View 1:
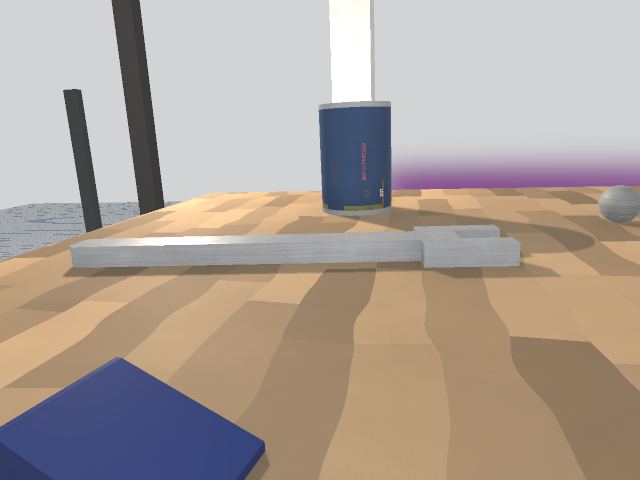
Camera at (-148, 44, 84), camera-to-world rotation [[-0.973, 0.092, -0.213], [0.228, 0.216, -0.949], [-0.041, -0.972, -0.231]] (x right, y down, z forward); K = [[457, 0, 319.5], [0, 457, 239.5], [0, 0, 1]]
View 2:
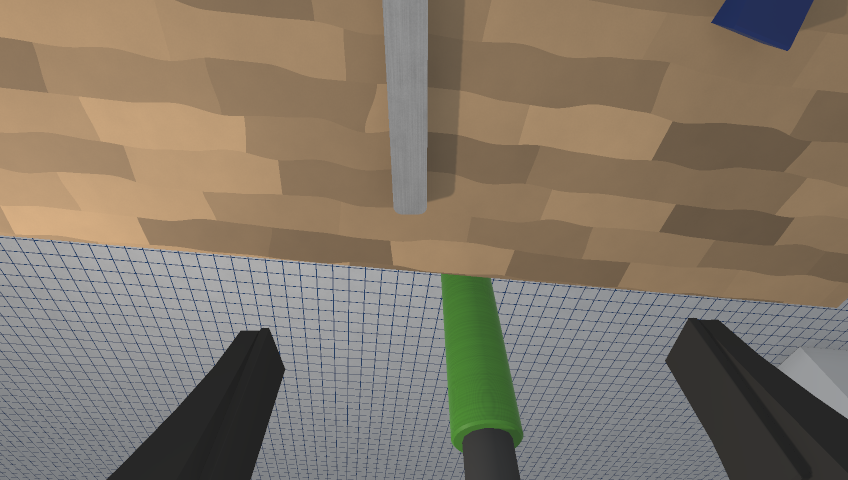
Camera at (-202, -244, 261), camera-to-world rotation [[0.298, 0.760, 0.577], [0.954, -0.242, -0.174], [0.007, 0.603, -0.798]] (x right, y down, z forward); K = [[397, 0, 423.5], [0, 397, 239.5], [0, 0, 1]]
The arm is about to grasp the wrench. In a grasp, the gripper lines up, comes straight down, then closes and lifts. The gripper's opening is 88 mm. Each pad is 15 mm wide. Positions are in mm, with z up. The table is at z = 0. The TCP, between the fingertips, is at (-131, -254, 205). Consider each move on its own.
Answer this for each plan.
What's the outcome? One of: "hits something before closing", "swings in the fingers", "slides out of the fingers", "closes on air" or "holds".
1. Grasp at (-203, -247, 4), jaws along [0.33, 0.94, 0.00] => holds
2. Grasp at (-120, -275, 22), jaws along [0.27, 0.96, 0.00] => closes on air
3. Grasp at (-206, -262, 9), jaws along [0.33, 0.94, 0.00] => holds
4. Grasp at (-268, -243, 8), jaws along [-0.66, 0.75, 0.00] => hits something before closing
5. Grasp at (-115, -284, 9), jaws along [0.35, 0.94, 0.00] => swings in the fingers
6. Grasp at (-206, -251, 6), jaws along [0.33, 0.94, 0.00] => holds
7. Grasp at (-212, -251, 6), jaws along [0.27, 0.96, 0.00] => holds
